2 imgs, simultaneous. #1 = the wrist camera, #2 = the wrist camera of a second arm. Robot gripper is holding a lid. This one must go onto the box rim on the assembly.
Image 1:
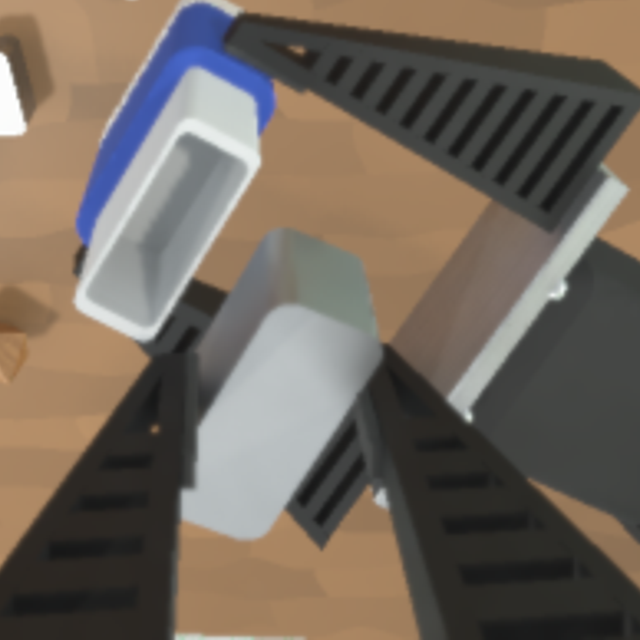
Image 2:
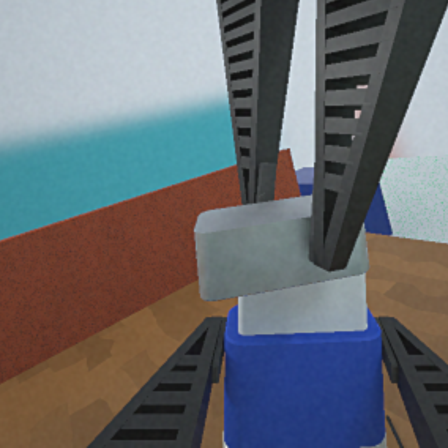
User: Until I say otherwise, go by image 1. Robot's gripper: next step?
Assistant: Swing the lid's rear end 7 degrees toward the viewer, pivoting on its leading end. Turn it 4 degrees clockwise, as seen from its rear end. Move the lid 16.5 mm to the left and 17.0 mm toward the viewer. Then guide it straight on.

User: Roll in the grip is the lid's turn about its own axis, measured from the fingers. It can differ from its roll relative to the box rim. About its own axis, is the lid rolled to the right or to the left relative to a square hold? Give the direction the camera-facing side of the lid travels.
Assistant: right
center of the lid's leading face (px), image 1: (264, 336)
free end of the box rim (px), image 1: (166, 231)
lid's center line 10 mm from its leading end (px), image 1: (266, 393)
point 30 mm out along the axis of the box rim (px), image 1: (148, 379)
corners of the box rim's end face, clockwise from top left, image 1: (185, 113), (265, 156), (148, 345), (69, 305)
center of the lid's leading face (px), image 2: (283, 270)
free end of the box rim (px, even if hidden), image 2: (299, 248)
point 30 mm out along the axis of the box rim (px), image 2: (298, 153)
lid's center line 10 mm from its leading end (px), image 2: (279, 230)
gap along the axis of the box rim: 2.6 mm
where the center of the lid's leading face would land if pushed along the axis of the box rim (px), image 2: (284, 281)
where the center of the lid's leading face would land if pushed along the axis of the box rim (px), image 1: (263, 325)

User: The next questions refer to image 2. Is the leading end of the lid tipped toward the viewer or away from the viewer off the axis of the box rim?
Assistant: away
